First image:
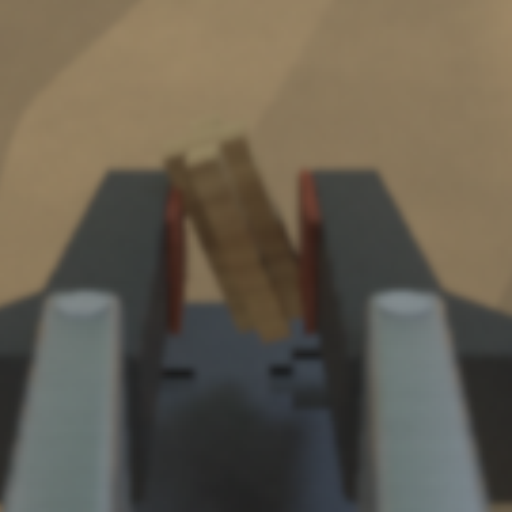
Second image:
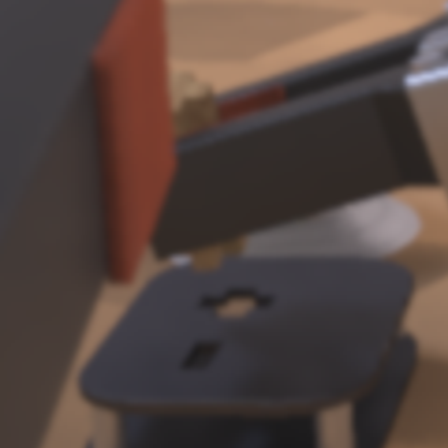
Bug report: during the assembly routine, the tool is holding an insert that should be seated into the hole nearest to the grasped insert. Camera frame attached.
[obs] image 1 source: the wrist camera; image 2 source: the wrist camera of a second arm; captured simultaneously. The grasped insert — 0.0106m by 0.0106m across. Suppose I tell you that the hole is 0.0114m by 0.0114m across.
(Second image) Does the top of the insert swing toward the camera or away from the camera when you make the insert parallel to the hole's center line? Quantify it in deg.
away, 16°
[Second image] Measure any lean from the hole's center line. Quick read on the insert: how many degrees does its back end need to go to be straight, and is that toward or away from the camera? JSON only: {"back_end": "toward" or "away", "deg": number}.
{"back_end": "away", "deg": 16}
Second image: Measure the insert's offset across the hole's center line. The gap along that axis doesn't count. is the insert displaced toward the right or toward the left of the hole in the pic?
toward the left
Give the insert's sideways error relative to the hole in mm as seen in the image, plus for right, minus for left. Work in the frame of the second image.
-2.9 mm
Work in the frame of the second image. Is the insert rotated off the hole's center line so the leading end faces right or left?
right
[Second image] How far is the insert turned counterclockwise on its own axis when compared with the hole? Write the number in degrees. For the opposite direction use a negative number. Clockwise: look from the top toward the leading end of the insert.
1
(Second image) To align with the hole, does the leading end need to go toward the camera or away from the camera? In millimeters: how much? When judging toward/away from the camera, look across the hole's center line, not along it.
away, 4.1 mm
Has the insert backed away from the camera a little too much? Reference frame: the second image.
No
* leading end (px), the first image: x=276, y=314
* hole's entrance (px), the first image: x=310, y=377
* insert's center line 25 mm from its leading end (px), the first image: x=213, y=165
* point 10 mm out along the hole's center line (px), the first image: x=311, y=325
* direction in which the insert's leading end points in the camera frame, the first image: [0.33, 0.77, 0.54]
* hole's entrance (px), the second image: x=235, y=301
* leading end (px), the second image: x=212, y=248
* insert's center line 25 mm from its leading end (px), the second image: x=178, y=113
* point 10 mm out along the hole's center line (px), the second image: x=230, y=241
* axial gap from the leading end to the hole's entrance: 10.4 mm
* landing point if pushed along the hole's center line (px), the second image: x=217, y=312
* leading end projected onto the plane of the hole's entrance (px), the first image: x=277, y=369
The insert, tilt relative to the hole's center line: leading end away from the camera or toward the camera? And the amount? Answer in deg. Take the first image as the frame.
toward, 3°
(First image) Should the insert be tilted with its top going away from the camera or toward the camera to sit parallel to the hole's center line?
toward
